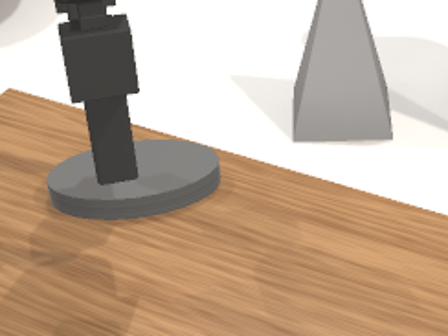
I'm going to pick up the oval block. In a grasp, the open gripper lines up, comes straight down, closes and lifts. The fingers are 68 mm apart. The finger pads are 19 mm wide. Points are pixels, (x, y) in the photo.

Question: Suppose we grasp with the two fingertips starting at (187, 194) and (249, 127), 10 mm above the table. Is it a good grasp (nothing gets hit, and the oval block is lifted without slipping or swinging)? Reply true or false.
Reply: false
